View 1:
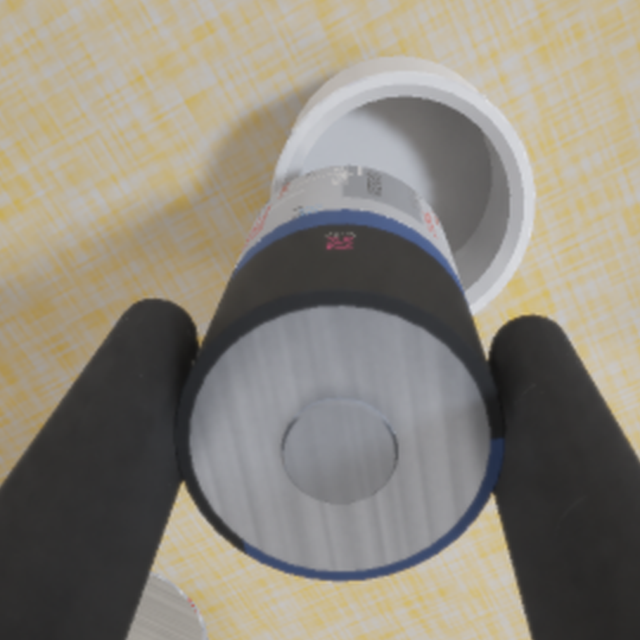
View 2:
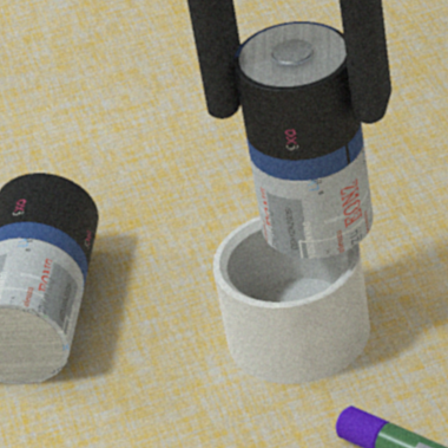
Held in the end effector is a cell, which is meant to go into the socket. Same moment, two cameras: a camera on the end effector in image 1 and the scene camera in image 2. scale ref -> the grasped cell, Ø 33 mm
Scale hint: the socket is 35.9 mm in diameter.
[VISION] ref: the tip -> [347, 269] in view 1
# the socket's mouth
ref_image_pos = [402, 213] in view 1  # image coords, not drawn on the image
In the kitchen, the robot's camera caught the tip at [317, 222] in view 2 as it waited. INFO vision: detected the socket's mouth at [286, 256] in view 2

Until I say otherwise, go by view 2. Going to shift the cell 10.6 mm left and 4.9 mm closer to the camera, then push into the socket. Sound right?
Yes. It's already straight, so go ahead.
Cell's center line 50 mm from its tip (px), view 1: [341, 401]
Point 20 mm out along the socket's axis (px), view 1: [408, 246]
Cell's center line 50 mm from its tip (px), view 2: [297, 86]
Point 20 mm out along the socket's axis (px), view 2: [278, 204]
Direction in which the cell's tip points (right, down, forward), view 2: [0.05, 0.77, 0.64]
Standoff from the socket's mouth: 6.9 mm
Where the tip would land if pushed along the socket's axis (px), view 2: [320, 240]
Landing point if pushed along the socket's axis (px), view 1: [347, 257]

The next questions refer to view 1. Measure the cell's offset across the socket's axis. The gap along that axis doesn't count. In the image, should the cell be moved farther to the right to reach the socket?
Yes

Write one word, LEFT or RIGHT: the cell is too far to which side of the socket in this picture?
LEFT
